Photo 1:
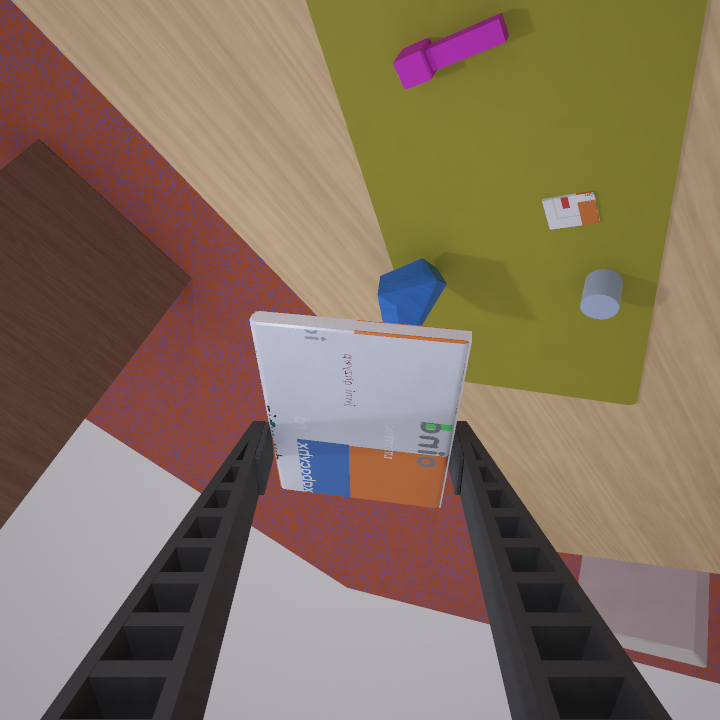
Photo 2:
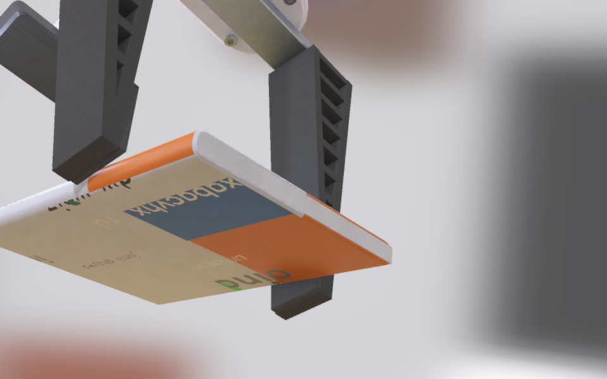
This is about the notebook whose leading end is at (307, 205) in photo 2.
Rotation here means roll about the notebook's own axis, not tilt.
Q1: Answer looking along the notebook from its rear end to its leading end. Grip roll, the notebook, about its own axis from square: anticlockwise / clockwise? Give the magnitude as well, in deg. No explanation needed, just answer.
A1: Clockwise, 8 deg
